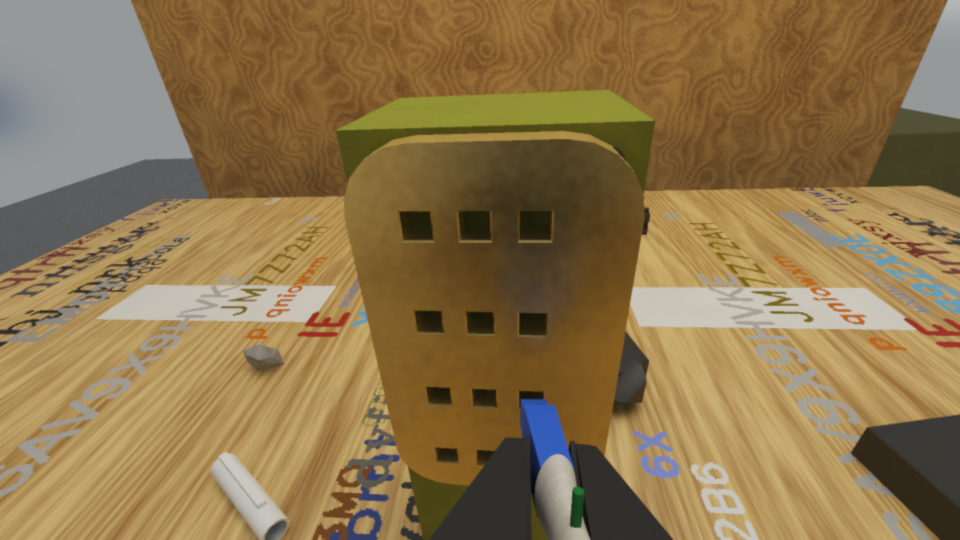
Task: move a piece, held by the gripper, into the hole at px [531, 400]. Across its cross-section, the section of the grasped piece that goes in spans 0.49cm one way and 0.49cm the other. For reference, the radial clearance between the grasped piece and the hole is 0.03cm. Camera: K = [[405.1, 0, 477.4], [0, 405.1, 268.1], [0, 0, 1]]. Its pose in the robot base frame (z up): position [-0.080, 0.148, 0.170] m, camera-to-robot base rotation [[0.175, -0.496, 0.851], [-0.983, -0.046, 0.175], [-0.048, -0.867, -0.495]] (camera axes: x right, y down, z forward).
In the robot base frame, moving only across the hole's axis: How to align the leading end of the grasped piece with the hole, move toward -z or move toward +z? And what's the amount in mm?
-z, 9.1 mm

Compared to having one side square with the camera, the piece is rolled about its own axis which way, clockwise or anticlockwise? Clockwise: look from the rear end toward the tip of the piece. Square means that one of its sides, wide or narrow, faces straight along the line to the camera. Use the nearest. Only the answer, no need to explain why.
clockwise

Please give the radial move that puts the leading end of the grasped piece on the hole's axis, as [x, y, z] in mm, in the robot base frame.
[0.0, 0.0, -9.1]

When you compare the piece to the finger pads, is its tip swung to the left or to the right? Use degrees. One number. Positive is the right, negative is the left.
-6

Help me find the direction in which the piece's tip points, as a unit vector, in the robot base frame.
[0.92, 0.19, -0.34]

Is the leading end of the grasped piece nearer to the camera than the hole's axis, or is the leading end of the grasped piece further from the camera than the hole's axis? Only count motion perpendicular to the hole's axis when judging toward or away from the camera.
nearer

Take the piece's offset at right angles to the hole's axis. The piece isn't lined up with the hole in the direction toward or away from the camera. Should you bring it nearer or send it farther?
Farther

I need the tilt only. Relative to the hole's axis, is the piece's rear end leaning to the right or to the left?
right

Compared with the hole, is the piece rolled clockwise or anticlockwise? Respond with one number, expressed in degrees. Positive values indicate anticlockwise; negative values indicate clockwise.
-3

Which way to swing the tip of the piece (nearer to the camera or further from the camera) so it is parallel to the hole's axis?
nearer

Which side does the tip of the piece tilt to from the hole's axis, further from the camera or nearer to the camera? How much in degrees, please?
further, 20°

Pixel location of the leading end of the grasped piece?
(532,410)

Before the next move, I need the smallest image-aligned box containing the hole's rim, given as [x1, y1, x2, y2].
[518, 391, 544, 410]

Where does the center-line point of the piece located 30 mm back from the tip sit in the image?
(567,537)

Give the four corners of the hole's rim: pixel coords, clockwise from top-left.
(518,391), (544,392), (543,410), (518,408)

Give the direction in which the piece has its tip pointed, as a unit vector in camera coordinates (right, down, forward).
[-0.01, -0.17, 0.98]

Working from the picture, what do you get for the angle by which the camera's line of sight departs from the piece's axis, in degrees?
30°

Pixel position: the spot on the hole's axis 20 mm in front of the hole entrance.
(532,484)

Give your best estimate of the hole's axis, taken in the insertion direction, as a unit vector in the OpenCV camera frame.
[0.10, -0.50, 0.86]

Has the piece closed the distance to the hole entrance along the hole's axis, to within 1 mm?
no

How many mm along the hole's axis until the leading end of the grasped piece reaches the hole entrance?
10.7 mm
